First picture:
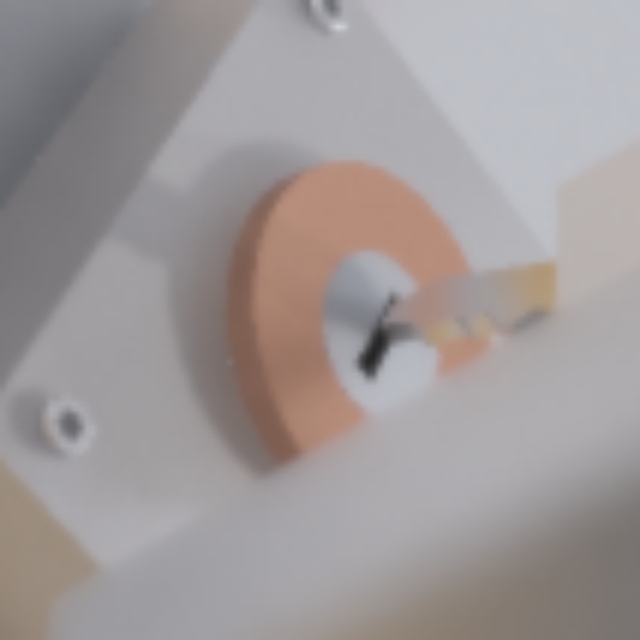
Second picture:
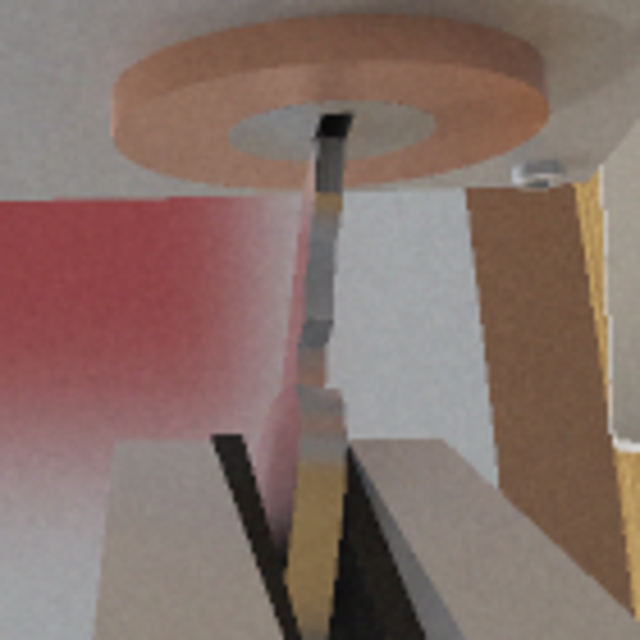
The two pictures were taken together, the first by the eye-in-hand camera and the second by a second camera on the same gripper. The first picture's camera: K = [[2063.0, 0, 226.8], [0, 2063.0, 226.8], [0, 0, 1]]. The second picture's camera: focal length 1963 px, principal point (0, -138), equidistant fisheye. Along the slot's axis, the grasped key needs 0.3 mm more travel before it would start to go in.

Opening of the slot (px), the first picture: (381, 336)
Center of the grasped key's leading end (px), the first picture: (391, 324)
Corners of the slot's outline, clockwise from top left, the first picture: (392, 290), (407, 309), (370, 384), (354, 364)
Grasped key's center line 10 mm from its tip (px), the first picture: (491, 310)
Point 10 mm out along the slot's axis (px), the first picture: (473, 311)
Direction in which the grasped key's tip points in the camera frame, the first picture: [-0.79, 0.14, 0.60]
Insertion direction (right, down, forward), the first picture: [-0.71, 0.24, 0.67]
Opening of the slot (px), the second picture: (332, 132)
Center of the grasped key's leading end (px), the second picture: (329, 142)
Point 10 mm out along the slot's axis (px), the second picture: (339, 269)
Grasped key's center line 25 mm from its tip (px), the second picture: (292, 489)
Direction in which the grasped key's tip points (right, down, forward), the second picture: [0.15, -0.91, 0.40]
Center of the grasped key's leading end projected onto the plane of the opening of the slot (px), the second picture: (329, 138)
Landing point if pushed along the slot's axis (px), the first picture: (388, 324)
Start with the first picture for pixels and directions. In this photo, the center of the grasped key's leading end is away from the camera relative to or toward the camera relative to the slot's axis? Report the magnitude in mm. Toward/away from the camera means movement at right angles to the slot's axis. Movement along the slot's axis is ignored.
Away, 1.3 mm
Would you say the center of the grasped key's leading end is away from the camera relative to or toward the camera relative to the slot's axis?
Away
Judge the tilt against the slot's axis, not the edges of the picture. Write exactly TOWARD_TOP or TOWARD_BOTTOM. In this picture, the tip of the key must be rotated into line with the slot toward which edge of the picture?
TOWARD_BOTTOM
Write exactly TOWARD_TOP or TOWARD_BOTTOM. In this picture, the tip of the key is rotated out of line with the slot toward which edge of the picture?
TOWARD_TOP
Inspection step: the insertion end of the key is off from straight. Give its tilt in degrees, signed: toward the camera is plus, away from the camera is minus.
5°
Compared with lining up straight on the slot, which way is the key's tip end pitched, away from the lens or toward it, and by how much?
Toward the lens, 5°
